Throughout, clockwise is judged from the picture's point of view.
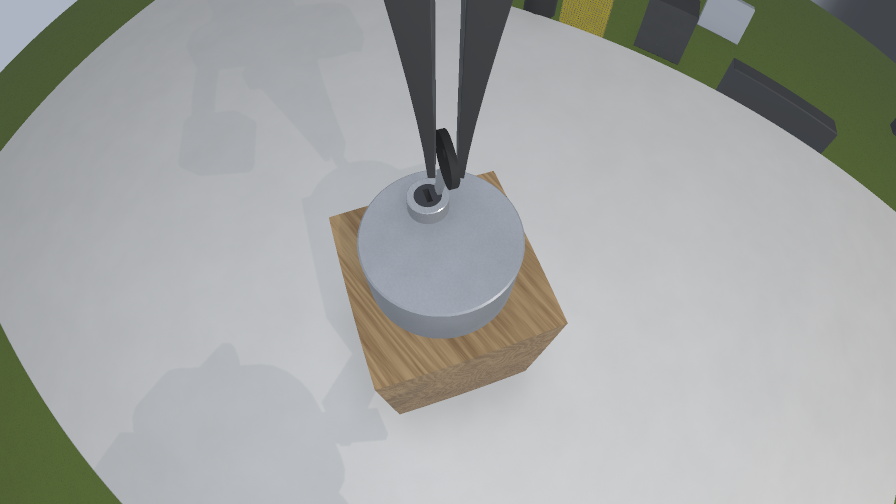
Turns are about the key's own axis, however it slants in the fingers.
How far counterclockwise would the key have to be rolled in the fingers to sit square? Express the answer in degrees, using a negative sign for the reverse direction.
-16
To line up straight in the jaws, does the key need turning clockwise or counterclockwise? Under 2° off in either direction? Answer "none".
clockwise
